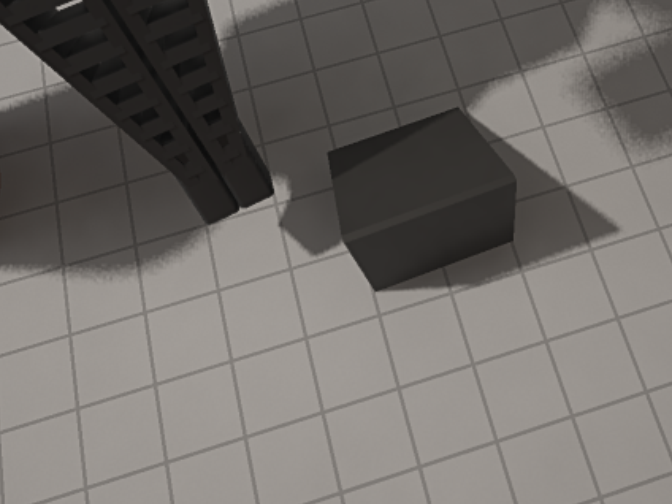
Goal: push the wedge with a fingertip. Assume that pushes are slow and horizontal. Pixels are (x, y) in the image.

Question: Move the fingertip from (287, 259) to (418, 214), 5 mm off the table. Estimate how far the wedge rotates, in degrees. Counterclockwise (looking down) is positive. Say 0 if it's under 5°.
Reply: 0
